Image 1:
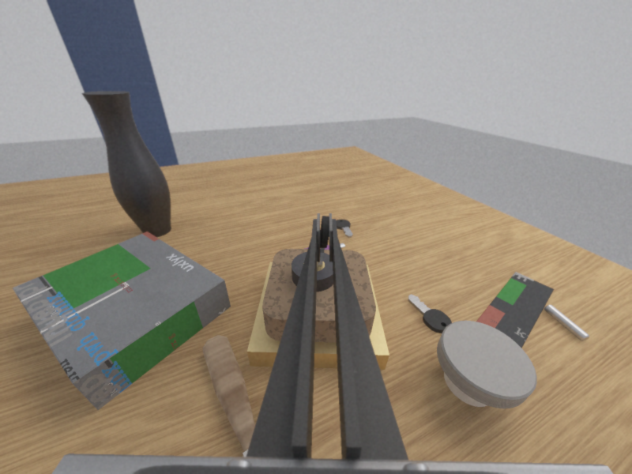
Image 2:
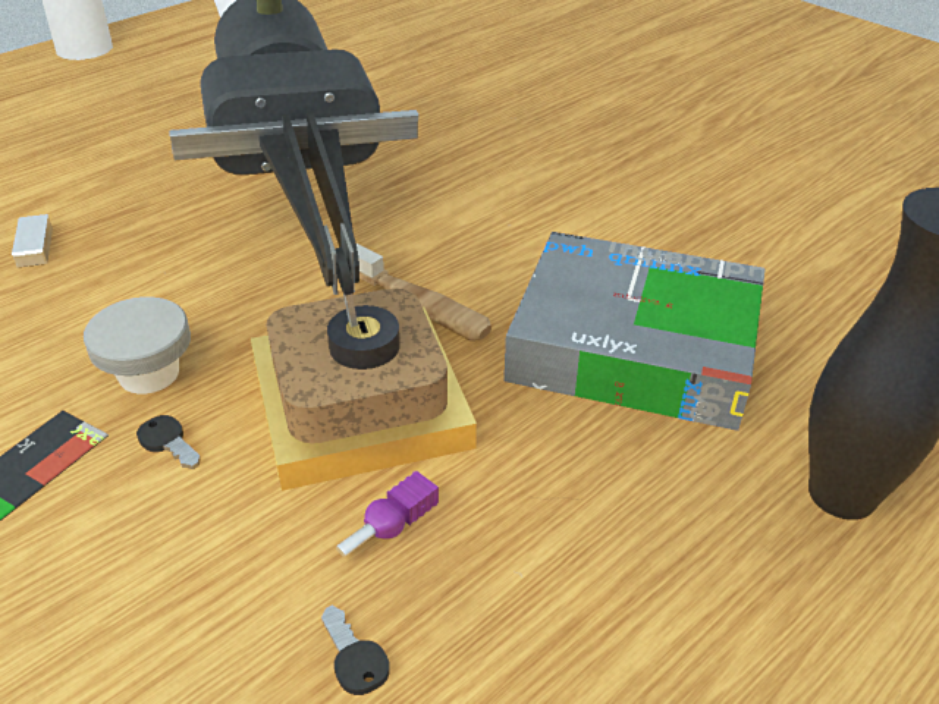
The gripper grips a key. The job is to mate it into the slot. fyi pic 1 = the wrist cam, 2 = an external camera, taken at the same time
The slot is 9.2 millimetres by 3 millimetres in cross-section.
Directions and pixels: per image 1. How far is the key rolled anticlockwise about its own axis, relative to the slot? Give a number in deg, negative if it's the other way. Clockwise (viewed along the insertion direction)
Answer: 2
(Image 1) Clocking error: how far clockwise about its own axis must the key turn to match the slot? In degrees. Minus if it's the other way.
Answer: 2
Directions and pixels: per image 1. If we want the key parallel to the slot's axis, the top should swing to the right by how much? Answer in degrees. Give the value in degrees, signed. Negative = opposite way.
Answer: -4
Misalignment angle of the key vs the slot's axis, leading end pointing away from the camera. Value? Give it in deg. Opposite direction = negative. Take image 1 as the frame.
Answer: 3
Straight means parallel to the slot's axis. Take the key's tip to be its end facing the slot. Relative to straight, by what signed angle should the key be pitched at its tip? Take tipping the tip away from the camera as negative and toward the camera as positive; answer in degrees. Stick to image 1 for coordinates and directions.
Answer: +3°
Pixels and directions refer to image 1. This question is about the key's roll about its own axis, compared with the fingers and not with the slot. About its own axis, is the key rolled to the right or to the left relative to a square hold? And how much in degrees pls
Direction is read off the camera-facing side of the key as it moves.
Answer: 2° right
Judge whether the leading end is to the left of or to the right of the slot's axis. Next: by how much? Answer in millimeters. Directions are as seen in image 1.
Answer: 4 mm right
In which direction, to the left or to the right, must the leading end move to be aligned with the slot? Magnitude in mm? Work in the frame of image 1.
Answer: 4 mm left
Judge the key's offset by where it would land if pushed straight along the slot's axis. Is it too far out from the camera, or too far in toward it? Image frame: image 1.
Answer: Too far in toward the camera, 2 mm.
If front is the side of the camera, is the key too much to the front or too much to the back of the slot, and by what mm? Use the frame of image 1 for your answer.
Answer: Too much to the front, 2 mm.
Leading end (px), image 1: [319, 265]
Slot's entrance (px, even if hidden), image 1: [314, 264]
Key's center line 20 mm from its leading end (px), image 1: [322, 242]
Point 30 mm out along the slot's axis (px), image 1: [314, 227]
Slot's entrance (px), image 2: [363, 327]
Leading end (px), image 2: [353, 325]
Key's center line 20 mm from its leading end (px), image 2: [346, 288]
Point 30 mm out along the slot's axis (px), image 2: [358, 271]
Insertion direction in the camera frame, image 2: [0.00, 0.75, 0.66]
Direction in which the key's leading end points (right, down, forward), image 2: [0.08, 0.76, 0.64]
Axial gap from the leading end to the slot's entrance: 1 mm
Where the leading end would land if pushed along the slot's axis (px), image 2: [353, 326]
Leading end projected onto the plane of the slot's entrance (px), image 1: [319, 266]
